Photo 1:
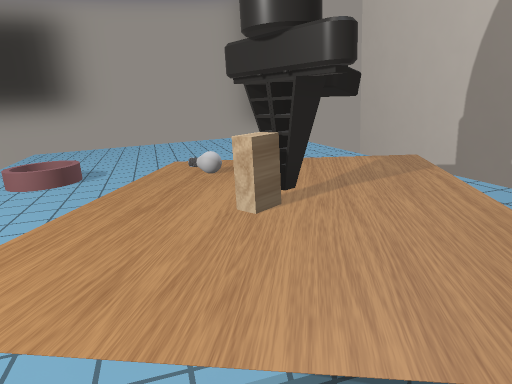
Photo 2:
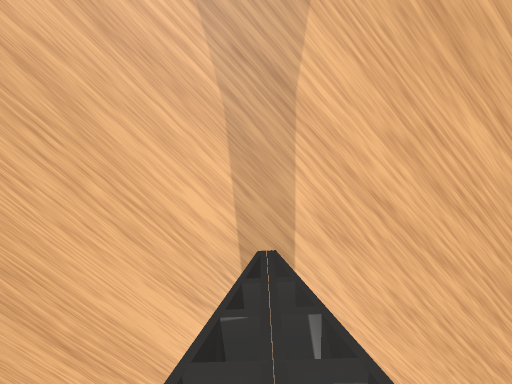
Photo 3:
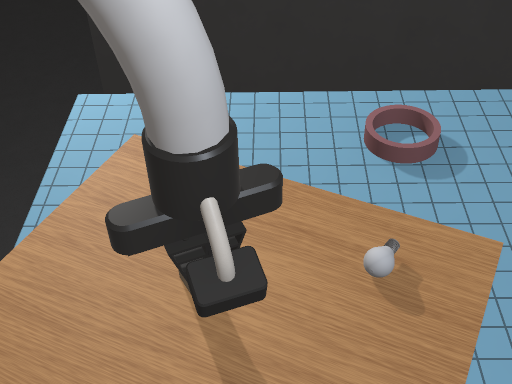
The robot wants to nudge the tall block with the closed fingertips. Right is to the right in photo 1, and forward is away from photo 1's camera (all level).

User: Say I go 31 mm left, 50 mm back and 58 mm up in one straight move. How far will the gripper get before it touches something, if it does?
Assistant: About 6 mm
